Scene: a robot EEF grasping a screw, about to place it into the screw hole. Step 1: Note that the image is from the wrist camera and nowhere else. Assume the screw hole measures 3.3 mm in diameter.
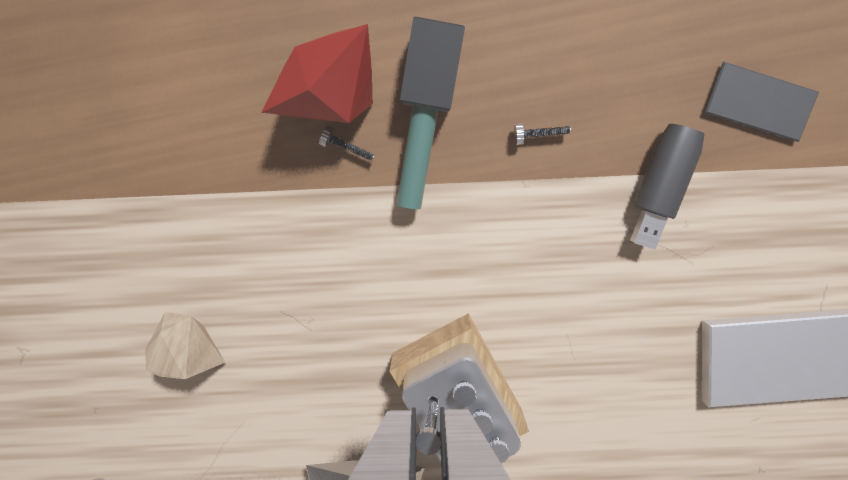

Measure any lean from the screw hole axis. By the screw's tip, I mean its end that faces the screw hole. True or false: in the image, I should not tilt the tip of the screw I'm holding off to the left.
False

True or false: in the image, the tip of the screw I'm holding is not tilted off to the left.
True

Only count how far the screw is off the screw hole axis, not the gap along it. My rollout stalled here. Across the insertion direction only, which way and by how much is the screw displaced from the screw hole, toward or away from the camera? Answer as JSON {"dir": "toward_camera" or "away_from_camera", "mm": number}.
{"dir": "toward_camera", "mm": 5.4}

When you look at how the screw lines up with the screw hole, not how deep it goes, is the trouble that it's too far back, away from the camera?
No

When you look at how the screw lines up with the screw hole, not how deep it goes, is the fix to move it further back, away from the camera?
Yes

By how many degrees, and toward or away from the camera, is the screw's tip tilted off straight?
4 degrees, toward the camera.
